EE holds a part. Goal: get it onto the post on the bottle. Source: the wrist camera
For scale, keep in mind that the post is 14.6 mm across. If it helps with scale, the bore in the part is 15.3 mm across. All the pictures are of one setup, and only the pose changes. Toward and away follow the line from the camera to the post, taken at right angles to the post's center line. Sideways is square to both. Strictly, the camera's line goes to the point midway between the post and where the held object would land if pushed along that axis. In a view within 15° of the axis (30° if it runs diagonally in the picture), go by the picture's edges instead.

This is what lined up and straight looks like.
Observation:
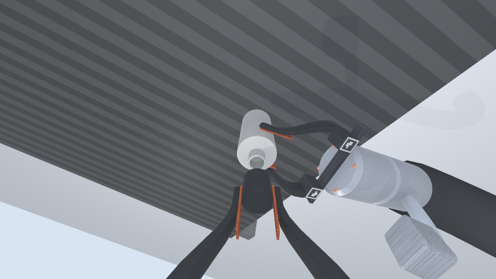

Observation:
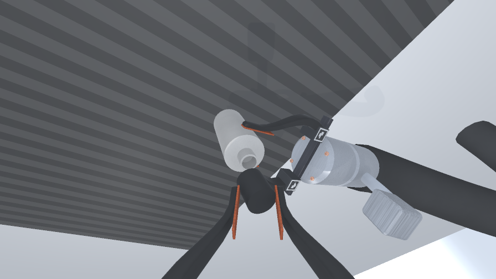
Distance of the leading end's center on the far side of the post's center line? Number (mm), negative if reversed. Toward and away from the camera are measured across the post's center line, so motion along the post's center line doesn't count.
+1.7

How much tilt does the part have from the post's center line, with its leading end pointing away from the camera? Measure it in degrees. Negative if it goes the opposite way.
-3.4
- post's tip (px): (249, 162)
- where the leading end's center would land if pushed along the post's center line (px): (243, 167)

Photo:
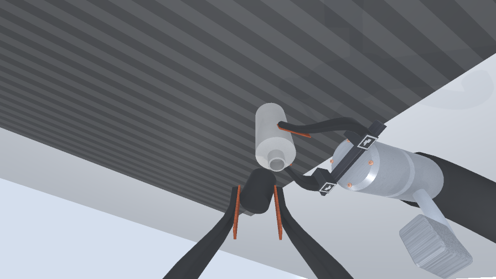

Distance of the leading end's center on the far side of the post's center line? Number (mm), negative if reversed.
-5.4

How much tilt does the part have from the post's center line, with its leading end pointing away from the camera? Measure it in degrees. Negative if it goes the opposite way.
+6.1
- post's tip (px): (277, 164)
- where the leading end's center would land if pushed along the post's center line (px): (262, 160)

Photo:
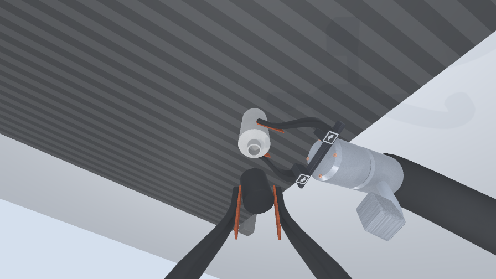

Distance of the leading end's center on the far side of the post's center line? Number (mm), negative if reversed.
-10.7

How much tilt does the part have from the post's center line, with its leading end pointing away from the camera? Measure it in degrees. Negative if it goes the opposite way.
-0.4
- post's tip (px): (254, 150)
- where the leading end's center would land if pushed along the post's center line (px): (254, 141)

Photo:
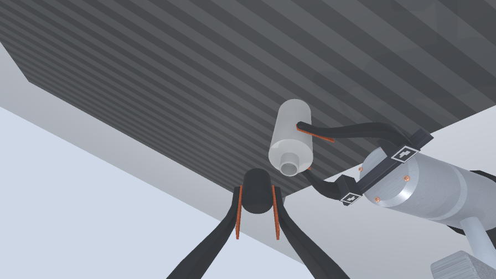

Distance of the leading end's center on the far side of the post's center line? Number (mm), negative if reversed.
+2.8

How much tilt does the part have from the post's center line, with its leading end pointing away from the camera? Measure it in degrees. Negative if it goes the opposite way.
+10.3
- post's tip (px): (288, 169)
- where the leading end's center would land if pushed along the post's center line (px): (260, 166)

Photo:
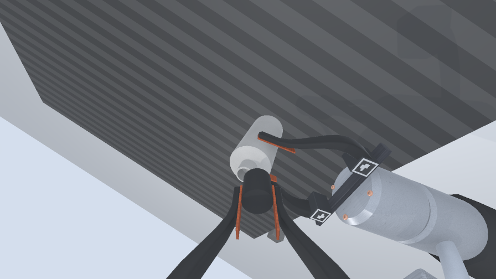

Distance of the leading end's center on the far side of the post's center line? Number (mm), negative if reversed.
-6.0

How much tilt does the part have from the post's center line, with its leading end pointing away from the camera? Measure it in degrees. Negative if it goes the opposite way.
+5.0
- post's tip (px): (244, 175)
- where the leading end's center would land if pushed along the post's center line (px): (258, 174)

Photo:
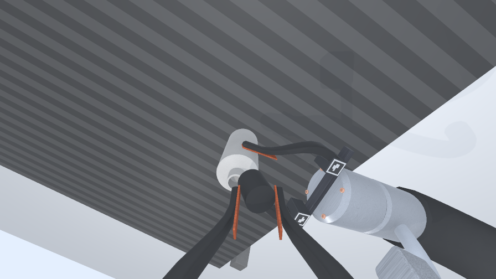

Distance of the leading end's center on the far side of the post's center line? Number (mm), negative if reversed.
-7.3

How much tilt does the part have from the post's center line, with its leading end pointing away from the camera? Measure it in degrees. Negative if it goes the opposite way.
+2.2
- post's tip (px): (235, 183)
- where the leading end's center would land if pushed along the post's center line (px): (251, 176)

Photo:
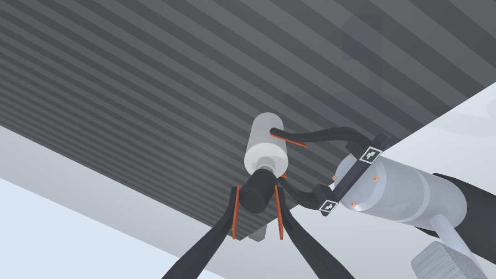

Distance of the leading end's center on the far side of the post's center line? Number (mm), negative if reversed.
+1.6

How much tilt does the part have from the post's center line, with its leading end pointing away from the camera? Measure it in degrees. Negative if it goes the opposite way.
+0.2
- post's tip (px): (265, 172)
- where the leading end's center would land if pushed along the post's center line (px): (265, 174)
